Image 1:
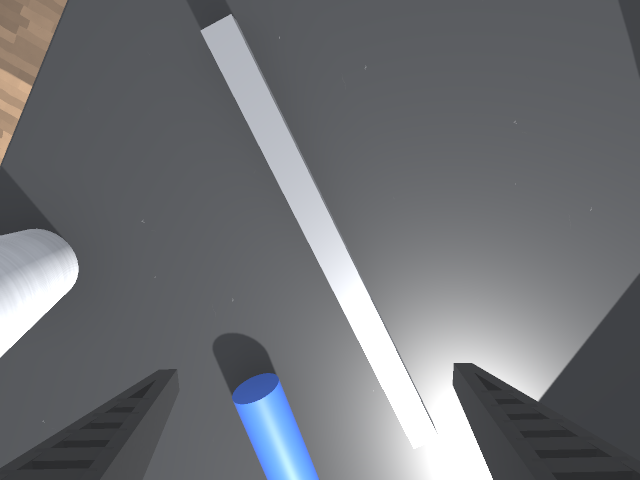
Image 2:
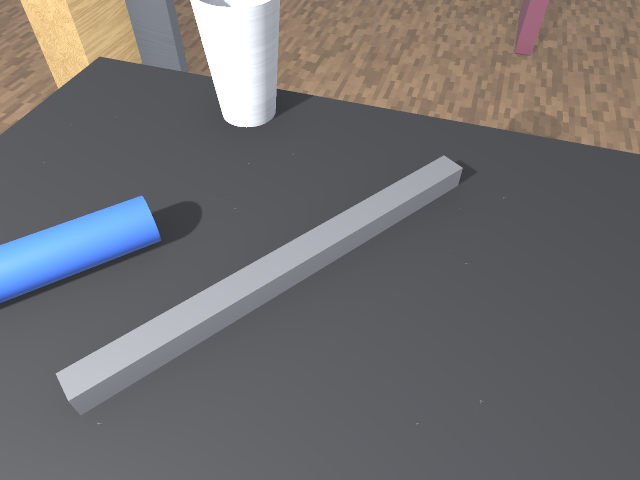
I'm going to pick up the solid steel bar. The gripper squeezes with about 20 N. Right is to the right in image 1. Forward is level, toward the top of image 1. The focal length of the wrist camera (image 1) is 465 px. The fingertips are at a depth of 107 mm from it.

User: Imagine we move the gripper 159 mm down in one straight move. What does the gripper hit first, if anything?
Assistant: Nothing

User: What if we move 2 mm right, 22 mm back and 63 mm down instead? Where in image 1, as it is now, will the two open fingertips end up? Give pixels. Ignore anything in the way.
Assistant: [237, 340] and [407, 337]

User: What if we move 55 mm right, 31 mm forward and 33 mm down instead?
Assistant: [399, 216] and [621, 212]

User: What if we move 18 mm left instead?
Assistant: [101, 380] and [376, 374]

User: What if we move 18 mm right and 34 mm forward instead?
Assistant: [252, 236] and [551, 230]

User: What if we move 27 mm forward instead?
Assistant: [168, 269] and [462, 263]
